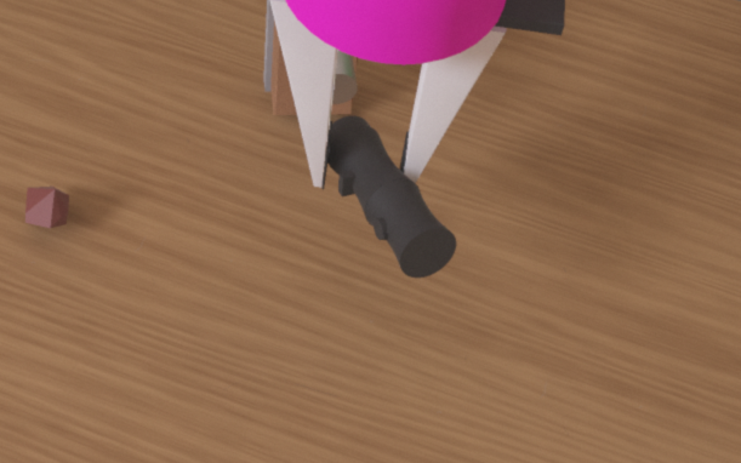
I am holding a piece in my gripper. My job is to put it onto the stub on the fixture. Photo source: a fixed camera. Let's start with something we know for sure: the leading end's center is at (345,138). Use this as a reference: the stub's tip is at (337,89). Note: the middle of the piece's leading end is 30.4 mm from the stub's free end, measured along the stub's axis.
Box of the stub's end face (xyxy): [317, 73, 357, 104]
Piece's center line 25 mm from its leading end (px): (368,170)
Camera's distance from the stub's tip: 59.7 cm
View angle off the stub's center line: 42.9 degrees
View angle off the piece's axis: 42.5 degrees
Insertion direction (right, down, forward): [-0.11, -0.80, 0.59]
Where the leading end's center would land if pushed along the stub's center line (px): (338,91)

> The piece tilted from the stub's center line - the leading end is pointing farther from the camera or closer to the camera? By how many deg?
5.9 degrees farther

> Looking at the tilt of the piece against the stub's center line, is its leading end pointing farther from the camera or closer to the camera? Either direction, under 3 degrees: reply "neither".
Farther

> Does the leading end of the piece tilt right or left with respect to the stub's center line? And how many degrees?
17.8 degrees left

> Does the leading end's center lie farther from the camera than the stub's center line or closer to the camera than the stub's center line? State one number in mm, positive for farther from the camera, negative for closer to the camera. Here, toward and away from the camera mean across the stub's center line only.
1.7
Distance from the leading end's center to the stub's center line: 1.7 mm
